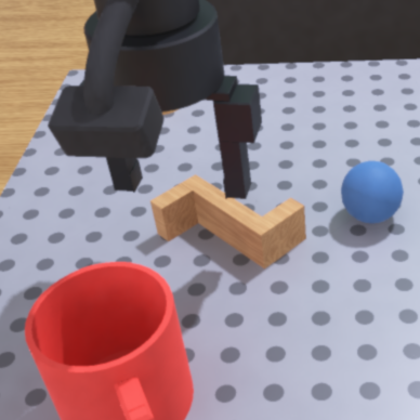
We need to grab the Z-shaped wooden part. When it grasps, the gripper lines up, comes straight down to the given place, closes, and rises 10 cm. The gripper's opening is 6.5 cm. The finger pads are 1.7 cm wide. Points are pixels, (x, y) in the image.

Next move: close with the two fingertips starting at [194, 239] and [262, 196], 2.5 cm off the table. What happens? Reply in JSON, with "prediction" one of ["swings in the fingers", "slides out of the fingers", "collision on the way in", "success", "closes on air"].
{"prediction": "success"}
